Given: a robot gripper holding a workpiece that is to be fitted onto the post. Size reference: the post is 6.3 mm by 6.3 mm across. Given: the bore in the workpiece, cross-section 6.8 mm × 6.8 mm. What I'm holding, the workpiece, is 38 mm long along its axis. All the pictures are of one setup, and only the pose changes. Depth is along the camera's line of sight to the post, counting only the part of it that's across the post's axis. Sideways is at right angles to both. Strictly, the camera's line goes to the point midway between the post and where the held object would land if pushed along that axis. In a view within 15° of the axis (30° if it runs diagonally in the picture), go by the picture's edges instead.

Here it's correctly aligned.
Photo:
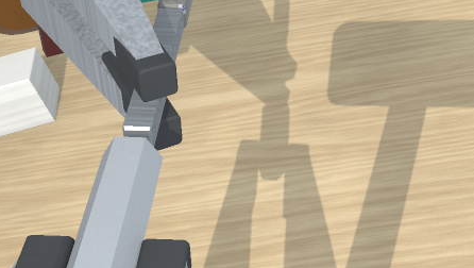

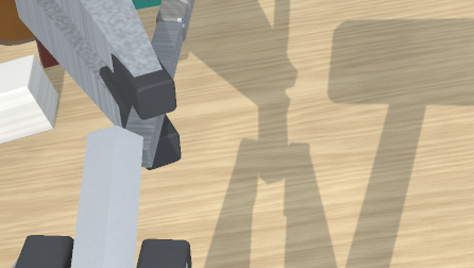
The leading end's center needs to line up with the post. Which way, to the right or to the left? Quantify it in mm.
Right, 4.9 mm
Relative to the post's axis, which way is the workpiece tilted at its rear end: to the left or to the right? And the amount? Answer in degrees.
Right, 9 degrees
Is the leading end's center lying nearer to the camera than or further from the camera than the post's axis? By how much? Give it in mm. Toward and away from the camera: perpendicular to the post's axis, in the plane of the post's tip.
Nearer, 4.0 mm
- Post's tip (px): (135, 158)
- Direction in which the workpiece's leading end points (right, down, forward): [-0.10, -0.77, 0.63]

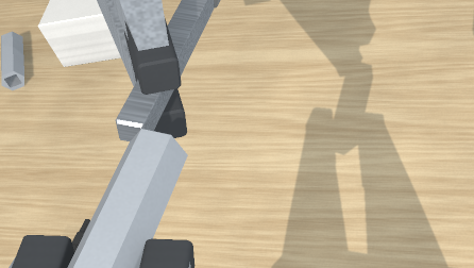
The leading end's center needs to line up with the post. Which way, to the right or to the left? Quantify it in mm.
Left, 6.5 mm
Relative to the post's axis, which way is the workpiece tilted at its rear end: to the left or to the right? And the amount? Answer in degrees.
Right, 1 degree
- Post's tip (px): (130, 134)
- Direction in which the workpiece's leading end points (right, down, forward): [0.20, -0.73, 0.65]

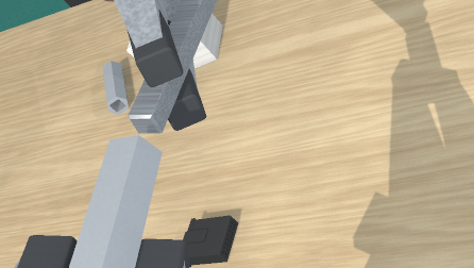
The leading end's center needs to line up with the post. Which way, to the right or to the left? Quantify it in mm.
Left, 0.5 mm
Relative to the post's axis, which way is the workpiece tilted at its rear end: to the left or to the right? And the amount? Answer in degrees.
Right, 5 degrees
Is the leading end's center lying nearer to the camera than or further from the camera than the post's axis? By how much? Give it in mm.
Nearer, 3.3 mm
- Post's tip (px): (144, 126)
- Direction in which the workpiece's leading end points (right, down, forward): [-0.01, -0.64, 0.77]

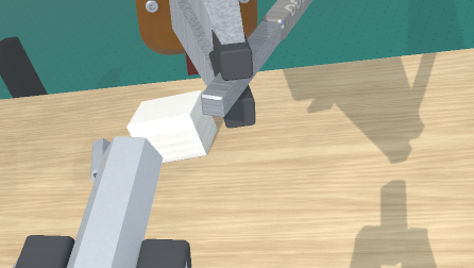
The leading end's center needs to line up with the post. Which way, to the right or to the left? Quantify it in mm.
Right, 7.0 mm
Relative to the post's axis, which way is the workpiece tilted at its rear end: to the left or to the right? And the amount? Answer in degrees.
Right, 17 degrees
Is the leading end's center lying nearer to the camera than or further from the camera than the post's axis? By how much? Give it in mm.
Nearer, 9.4 mm
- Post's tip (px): (211, 107)
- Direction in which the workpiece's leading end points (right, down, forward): [-0.01, -0.64, 0.77]

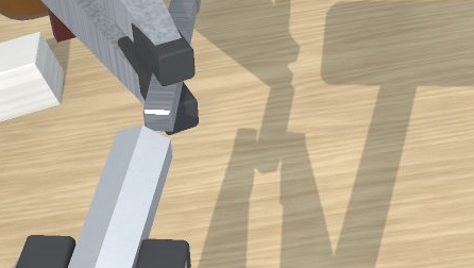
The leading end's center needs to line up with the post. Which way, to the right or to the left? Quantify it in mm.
Right, 1.5 mm
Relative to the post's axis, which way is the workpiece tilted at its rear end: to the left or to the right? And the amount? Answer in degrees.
Left, 4 degrees
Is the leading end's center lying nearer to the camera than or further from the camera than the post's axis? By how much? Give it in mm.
Nearer, 5.6 mm
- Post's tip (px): (157, 122)
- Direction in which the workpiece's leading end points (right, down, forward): [0.11, -0.78, 0.62]
